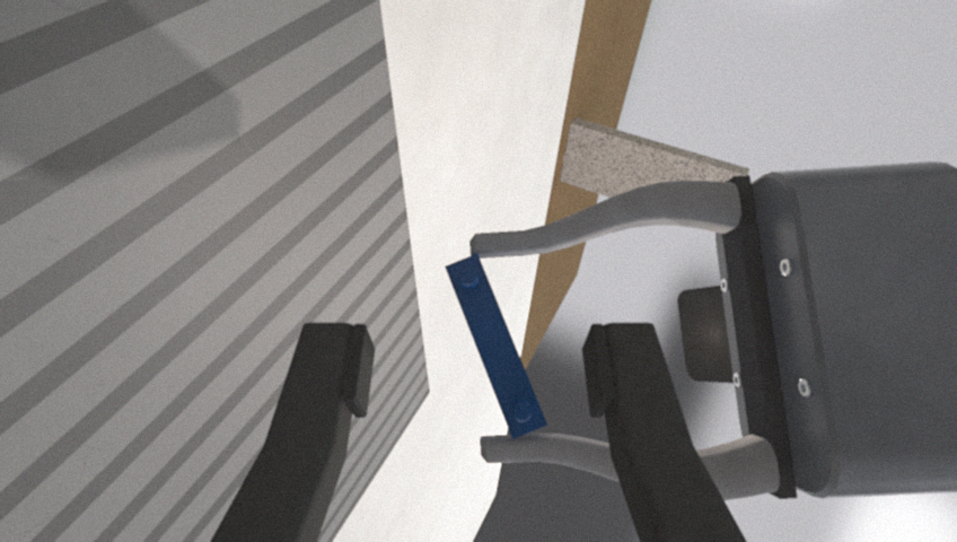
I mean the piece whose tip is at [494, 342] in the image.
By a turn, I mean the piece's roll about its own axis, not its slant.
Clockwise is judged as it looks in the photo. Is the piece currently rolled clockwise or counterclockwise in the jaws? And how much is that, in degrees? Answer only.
counterclockwise, 19 degrees

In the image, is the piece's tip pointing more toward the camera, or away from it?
toward
